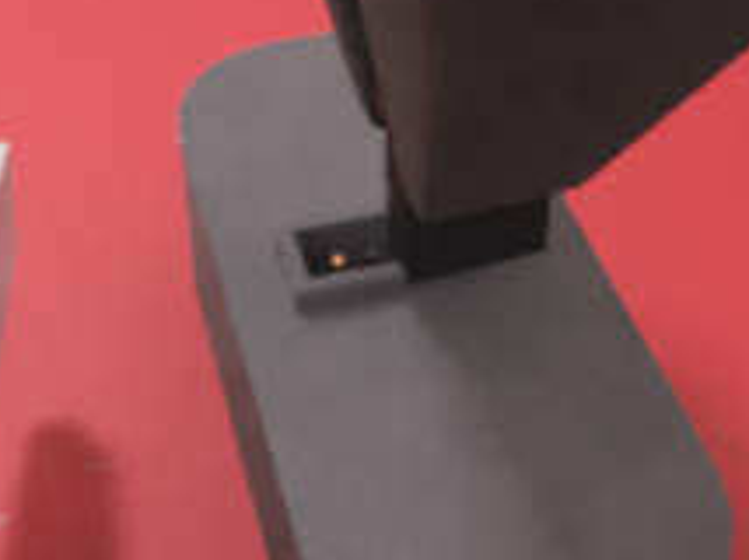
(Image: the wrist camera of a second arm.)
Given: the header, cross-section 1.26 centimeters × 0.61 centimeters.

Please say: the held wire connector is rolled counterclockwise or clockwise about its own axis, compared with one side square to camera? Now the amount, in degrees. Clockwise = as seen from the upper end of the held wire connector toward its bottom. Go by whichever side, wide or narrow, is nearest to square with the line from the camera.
counterclockwise, 22 deg

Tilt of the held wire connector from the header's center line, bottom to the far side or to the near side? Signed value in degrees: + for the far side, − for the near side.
2

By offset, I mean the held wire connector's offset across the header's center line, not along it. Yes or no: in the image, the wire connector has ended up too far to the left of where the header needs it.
No

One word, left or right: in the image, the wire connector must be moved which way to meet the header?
left

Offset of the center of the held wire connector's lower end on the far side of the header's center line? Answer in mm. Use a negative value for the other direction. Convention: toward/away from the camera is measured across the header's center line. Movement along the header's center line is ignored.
-1.0

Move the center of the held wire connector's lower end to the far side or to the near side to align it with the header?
far side

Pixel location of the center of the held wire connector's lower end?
(466, 248)

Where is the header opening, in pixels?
(372, 240)

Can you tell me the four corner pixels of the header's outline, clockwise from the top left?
(291, 230), (433, 204), (455, 251), (309, 279)

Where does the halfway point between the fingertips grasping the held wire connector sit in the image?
(466, 147)

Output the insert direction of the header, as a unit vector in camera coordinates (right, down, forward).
[0.08, 0.77, 0.64]

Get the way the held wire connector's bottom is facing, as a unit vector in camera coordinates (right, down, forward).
[0.10, 0.75, 0.66]

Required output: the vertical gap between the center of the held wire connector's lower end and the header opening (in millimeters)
0.4 mm

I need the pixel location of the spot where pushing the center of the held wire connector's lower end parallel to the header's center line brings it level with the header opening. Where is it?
(466, 251)

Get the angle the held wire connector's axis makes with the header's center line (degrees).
2 deg
